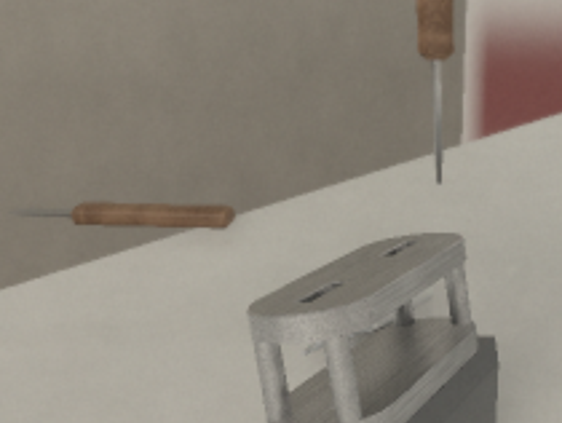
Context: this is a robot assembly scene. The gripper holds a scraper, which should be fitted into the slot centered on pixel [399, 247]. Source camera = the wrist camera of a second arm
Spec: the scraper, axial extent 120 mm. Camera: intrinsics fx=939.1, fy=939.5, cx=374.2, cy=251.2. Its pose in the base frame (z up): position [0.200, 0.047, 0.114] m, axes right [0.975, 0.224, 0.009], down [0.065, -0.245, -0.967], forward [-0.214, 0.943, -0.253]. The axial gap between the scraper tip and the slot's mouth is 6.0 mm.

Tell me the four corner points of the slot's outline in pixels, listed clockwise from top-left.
(379, 255), (405, 241), (419, 240), (393, 254)

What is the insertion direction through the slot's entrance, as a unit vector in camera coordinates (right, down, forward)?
[0.15, 0.97, 0.18]

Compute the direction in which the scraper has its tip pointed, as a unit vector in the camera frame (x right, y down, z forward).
[0.04, 0.97, 0.22]

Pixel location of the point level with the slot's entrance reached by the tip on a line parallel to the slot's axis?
(441, 203)

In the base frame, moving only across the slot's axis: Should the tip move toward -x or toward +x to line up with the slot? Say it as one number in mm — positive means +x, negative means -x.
0.5

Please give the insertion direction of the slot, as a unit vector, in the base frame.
[0.17, -0.04, -0.98]

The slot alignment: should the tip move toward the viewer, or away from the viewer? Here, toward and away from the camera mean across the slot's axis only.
Toward

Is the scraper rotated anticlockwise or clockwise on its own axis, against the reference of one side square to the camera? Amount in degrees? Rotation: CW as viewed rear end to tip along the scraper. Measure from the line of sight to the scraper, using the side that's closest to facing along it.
Unclear from this view: probably between 11° clockwise and 16° anticlockwise. I'd look again from closer, or from another side.

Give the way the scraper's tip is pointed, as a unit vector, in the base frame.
[0.05, -0.02, -1.00]

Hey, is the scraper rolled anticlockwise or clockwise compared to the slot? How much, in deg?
Can't tell exactly from this view: probably between 6° anticlockwise and 33° anticlockwise. I'd look again from closer, or from another side.

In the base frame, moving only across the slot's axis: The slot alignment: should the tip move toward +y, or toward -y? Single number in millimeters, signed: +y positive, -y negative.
-65.2
